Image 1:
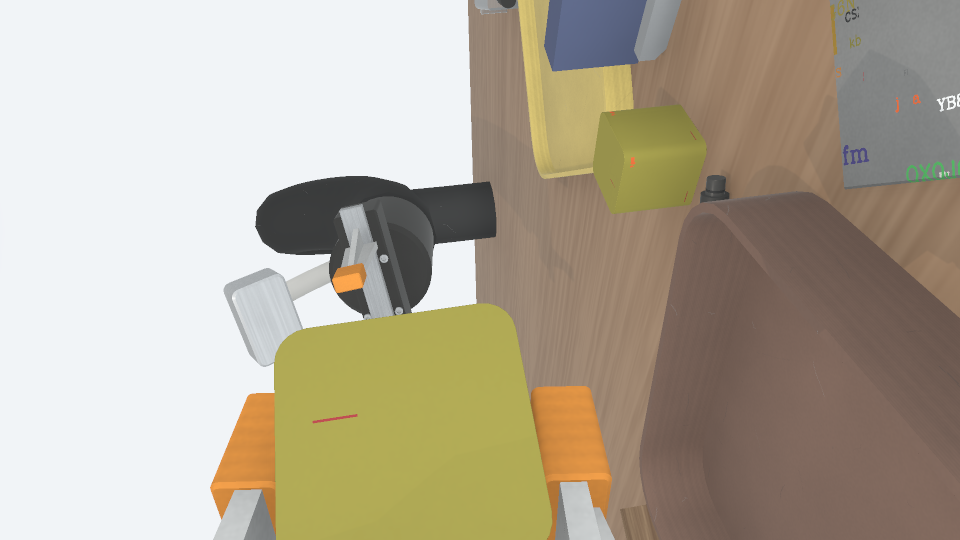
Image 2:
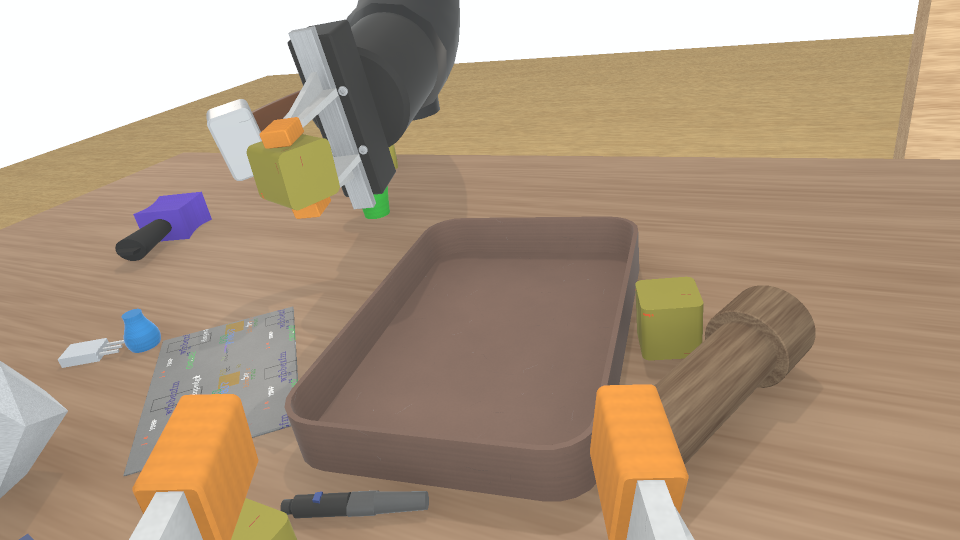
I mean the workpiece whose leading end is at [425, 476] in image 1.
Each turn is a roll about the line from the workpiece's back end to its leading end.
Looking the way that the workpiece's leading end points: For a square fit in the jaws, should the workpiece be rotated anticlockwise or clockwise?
clockwise
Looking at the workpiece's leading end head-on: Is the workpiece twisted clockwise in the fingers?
yes
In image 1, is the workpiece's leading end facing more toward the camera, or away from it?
away
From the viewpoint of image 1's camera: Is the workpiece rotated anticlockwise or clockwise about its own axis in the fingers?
anticlockwise
